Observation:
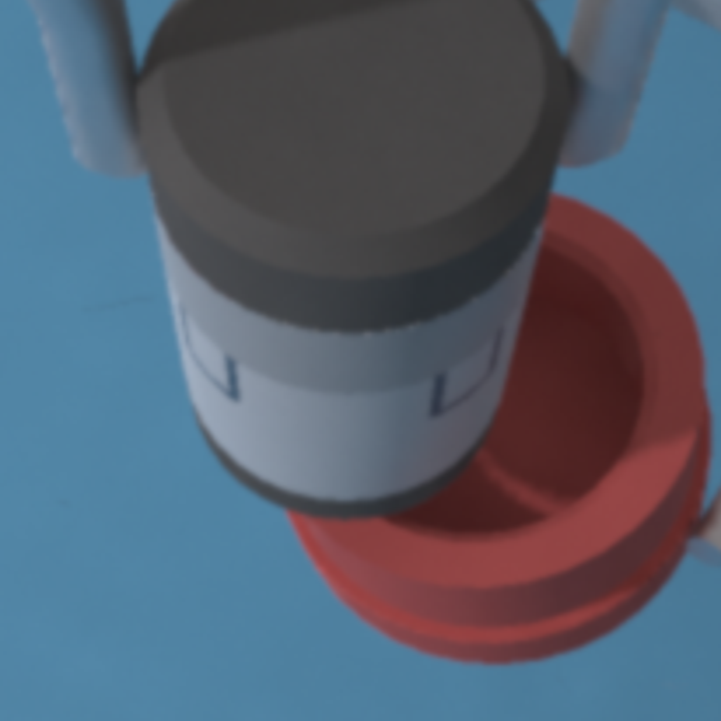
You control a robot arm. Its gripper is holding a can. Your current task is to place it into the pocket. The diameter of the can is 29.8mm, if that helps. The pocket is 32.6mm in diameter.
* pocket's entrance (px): [475, 373]
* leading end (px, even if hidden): [344, 383]
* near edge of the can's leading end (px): [376, 504]
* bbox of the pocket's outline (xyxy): [314, 231, 643, 529]
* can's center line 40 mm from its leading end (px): [350, 150]
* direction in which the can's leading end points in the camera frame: [0.03, 0.43, 0.90]
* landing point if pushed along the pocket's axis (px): [351, 402]
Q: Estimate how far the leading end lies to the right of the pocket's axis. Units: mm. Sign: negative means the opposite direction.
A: -12.6
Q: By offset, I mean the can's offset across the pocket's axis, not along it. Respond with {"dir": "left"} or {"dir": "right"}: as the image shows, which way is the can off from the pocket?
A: {"dir": "left"}
